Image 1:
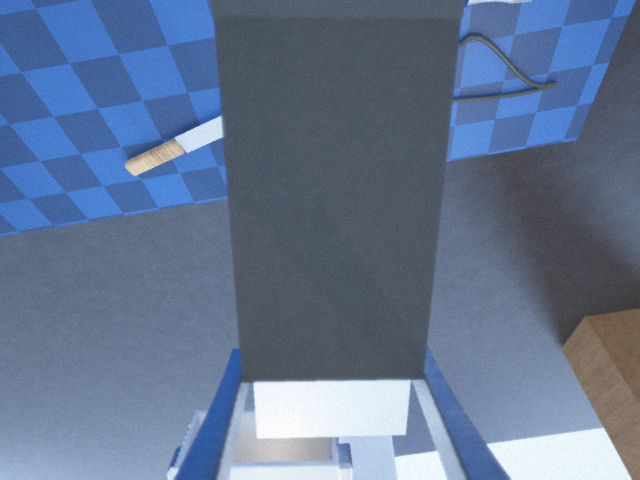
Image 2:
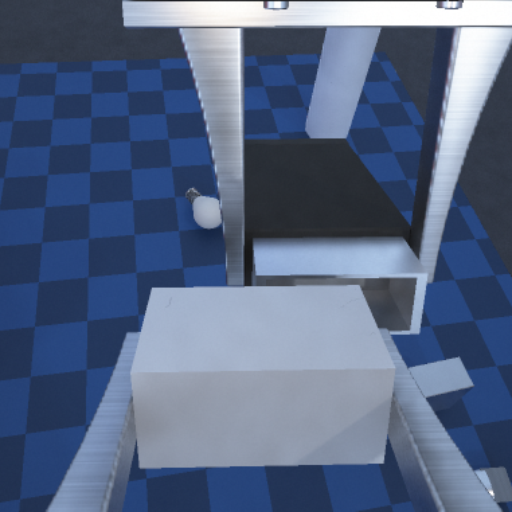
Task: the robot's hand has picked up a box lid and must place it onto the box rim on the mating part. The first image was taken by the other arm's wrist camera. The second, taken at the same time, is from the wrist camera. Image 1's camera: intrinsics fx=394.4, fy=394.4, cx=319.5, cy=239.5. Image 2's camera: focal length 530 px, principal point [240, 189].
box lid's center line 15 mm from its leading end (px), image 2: [259, 372]
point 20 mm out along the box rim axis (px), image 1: [329, 464]
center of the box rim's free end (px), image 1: [330, 413]
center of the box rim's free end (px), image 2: [339, 305]
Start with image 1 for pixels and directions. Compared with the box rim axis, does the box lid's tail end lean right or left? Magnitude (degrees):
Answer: 0.0°
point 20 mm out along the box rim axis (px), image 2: [358, 360]
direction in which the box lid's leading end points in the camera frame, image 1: [0.00, -0.94, -0.33]
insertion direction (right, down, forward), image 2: [-0.02, -0.36, 0.93]
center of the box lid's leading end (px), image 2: [255, 327]
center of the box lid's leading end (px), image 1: [261, 435]
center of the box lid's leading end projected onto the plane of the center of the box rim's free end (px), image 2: [253, 307]
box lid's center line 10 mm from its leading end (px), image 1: [262, 460]
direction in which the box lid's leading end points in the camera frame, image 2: [-0.02, -0.36, 0.93]
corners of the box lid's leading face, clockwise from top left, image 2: [152, 287], [358, 284], [351, 365], [157, 368]
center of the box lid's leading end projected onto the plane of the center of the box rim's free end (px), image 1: [259, 413]
